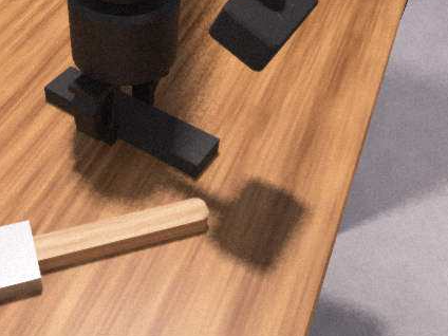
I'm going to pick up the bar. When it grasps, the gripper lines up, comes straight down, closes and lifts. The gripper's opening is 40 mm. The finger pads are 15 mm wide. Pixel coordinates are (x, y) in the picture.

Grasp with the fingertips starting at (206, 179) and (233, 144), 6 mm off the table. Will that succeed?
No.
